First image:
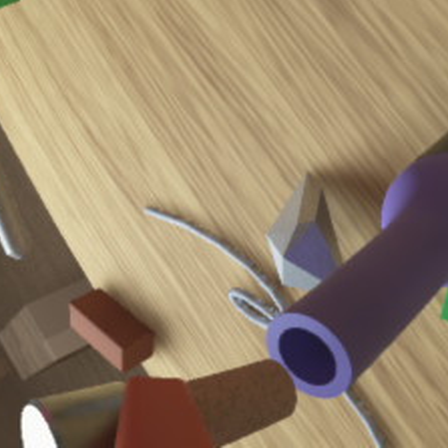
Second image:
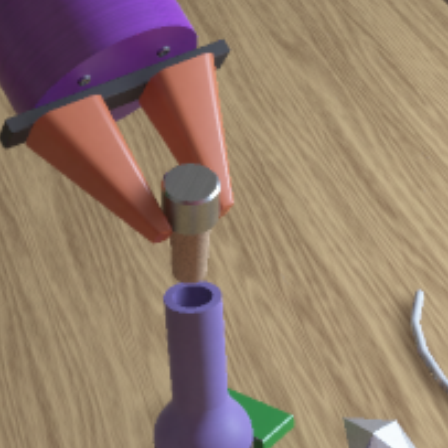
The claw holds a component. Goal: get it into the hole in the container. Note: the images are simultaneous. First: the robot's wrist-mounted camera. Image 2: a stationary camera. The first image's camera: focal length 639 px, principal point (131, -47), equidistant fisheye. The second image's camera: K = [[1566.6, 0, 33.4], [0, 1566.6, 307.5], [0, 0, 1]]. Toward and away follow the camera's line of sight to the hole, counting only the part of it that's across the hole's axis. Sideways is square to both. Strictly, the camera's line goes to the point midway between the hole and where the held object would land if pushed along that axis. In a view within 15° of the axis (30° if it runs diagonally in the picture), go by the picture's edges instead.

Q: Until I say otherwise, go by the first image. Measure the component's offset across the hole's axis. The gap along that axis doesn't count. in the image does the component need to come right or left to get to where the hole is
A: left
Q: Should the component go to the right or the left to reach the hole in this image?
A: The left
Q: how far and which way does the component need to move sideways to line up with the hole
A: 1 mm left
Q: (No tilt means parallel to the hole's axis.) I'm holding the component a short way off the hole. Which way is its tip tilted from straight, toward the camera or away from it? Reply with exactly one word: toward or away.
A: away
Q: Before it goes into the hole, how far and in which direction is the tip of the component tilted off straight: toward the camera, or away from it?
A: 2.9° away from the camera
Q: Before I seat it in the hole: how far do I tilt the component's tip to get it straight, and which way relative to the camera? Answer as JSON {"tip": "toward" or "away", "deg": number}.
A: {"tip": "toward", "deg": 2.9}
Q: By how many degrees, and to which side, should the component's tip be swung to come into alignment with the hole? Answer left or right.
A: 15.7 degrees, left
